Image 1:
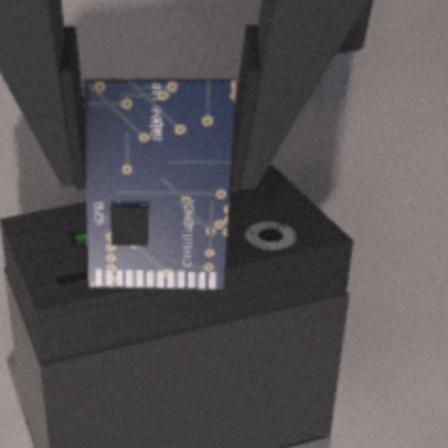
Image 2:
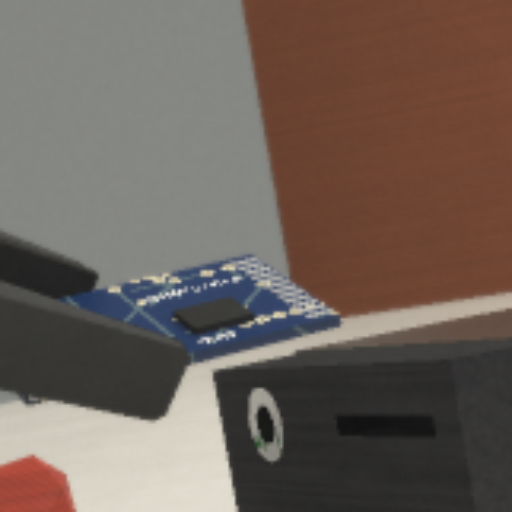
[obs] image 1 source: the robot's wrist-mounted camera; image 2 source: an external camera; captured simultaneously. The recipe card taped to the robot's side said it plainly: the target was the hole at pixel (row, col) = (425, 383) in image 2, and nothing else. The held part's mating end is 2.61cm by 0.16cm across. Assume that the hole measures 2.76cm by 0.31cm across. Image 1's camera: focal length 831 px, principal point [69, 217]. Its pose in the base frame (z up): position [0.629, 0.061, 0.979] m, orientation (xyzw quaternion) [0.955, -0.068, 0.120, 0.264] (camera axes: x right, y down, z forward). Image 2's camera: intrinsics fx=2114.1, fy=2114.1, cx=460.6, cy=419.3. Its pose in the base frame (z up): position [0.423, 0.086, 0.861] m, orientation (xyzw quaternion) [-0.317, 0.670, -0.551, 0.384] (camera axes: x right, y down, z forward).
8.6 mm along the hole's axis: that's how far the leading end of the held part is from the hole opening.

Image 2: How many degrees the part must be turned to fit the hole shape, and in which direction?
21° counterclockwise

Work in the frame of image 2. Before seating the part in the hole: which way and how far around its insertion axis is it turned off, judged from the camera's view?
clockwise 21°

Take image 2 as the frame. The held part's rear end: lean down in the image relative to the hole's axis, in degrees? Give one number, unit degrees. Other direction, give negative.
3

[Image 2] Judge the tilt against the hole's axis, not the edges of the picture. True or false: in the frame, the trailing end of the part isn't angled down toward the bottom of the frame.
False
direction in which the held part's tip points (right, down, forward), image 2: [0.86, -0.25, 0.45]
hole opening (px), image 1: [117, 268]
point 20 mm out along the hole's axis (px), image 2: [250, 455]

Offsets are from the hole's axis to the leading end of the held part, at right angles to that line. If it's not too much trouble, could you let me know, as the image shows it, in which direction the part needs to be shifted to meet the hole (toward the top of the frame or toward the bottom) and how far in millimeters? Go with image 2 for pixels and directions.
Toward the bottom of the frame, 20.2 mm

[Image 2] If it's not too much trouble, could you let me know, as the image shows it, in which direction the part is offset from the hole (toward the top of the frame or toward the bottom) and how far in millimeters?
Toward the top of the frame, 20.2 mm
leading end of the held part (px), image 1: [155, 286]
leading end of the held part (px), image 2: [295, 288]
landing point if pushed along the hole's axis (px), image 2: [352, 278]
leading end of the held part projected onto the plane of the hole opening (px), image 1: [156, 320]

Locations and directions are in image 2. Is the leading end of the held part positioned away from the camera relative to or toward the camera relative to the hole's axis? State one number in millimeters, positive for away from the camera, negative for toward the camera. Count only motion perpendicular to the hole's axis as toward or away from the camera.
0.3

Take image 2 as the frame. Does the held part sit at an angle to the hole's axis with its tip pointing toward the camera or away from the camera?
toward

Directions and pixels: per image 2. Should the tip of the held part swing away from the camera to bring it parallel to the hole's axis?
yes
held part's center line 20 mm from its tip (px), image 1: [157, 194]
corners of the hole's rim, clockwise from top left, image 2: [335, 414], [432, 414], [436, 437], [339, 436]
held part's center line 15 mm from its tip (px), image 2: [191, 314]
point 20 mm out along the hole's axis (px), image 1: [113, 190]
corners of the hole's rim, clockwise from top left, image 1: [55, 277], [172, 252], [177, 259], [58, 285]

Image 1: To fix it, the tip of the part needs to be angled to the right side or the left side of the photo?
It needs to be angled to the right side.

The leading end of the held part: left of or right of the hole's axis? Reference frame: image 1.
right
